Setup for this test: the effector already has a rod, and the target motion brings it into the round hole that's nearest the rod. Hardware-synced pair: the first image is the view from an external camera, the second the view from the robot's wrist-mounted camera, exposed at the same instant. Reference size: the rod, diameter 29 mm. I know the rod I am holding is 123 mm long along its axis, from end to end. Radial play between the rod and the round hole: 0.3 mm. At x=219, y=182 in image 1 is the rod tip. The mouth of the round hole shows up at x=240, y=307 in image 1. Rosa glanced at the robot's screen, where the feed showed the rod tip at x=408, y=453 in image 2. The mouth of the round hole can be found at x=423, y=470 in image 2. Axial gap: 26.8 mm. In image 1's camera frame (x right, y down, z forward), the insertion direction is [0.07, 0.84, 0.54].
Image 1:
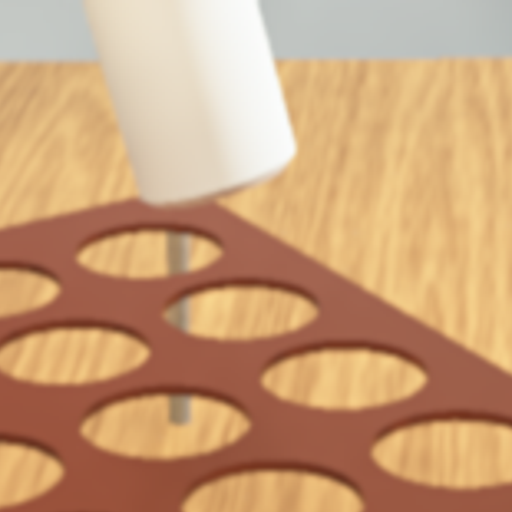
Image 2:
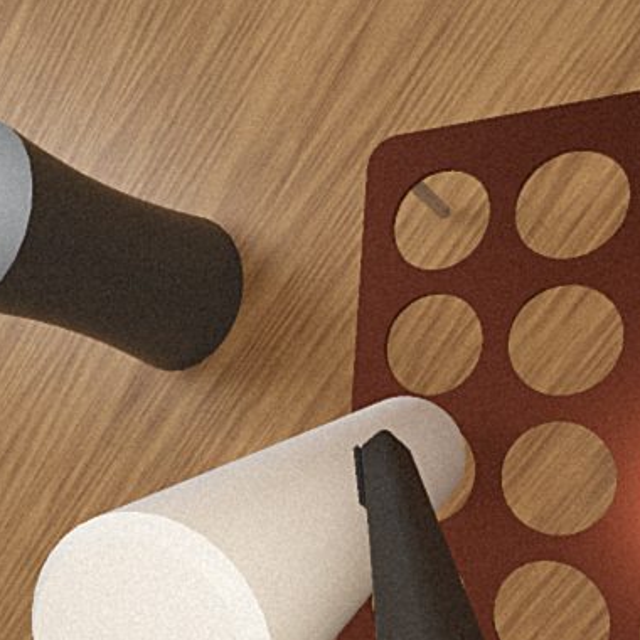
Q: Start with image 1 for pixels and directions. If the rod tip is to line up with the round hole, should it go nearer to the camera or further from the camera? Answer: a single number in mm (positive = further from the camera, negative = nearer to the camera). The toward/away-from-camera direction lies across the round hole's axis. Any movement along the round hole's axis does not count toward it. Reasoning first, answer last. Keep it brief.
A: Image 1: leading end at x=219, y=182, round hole at x=240, y=307
Image 2: leading end at x=408, y=453, round hole at x=423, y=470
Let g be the gap along the axis, d the offset away from image 1's camera, and s the offset to the right in image 1
s ≈ -3.8 mm
In image 1 it looks 22.5 mm out along the axis: 0.92 g + 0.38 d = 22.5
In image 2 it looks -3.6 mm across the axis (down is positive): 0.9 d - 0.44 s = -3.6
Solving: g = 26.9 mm, d = -5.9 mm
Answer: 5.9
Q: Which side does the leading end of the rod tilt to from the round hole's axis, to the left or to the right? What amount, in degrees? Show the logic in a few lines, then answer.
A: Leading end at x=219, y=182
30 mm back along its center line: x=174, y=21
If it were straight, that would be at x=218, y=18
The difference has a component of 44.8 px to the left
At about 5.69 px/mm, that's 44.8 / 5.69 = 7.9 mm
Its tail end leans asin(7.9 / 30) = 15° that way, so its leading end points to the right
Answer: 15° right
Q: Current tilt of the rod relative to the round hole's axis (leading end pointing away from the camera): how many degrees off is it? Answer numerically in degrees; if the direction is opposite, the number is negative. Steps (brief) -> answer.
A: If it were straight, the rod would be seen about 70° from end-on
It's seen about 77° from end-on
Its tail end leans 77 - 70 = 7° further from the camera, so its leading end points nearer to the camera
Answer: -7
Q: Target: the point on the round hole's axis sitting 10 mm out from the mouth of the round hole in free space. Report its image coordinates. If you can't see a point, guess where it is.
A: x=240, y=257
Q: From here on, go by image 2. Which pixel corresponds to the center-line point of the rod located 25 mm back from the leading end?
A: x=382, y=472
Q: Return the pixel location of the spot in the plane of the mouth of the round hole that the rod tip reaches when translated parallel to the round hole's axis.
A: x=445, y=460
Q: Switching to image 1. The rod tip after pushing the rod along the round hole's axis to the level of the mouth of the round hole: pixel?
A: x=220, y=320
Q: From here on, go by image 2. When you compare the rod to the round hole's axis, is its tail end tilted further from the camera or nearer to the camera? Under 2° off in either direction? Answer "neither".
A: nearer
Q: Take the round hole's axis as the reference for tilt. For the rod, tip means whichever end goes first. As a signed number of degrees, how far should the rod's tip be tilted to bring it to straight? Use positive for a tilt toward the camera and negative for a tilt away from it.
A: +11°
